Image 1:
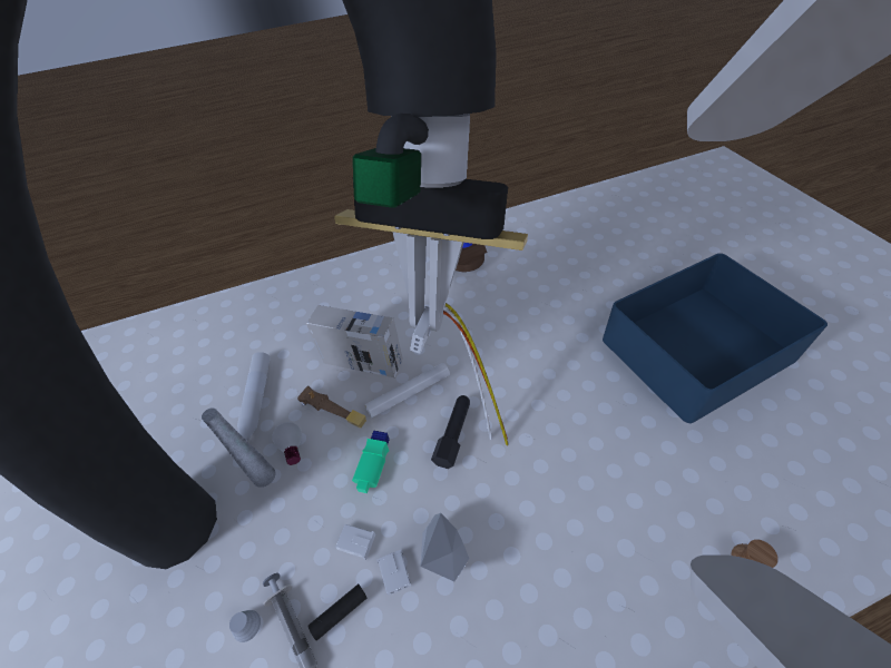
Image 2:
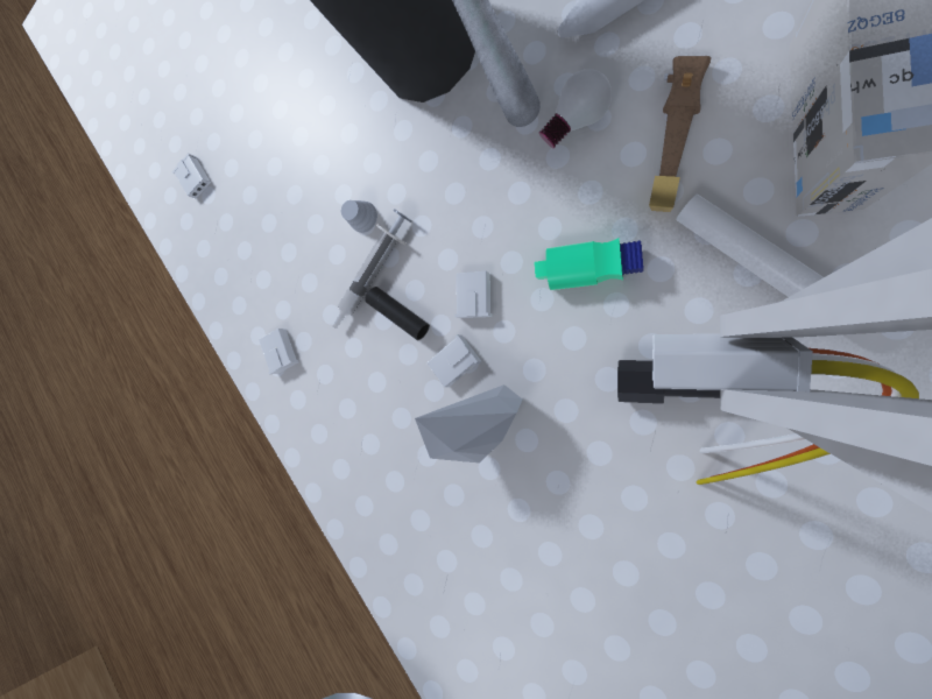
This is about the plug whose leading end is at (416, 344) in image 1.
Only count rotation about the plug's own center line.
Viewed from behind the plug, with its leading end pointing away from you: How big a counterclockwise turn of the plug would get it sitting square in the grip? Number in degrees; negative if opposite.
-13

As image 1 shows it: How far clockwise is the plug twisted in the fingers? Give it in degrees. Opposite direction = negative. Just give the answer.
13
